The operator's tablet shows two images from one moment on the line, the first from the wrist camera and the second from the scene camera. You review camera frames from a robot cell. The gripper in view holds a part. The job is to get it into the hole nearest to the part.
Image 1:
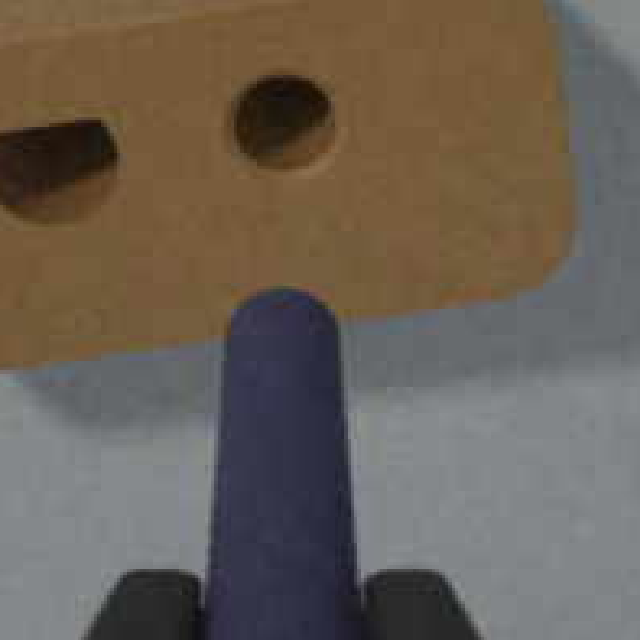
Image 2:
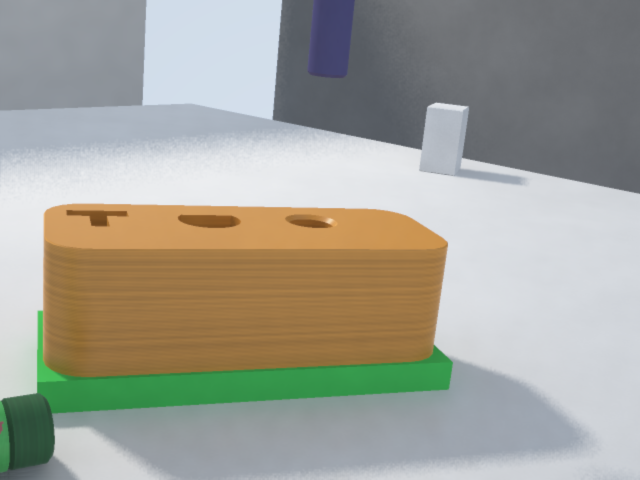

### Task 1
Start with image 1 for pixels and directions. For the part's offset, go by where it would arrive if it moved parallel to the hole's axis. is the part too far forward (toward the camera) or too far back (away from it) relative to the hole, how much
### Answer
too far back, 4.2 mm
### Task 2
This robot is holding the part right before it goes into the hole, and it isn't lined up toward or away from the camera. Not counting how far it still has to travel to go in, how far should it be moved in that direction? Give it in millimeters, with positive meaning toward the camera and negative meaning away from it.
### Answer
+4.2 mm
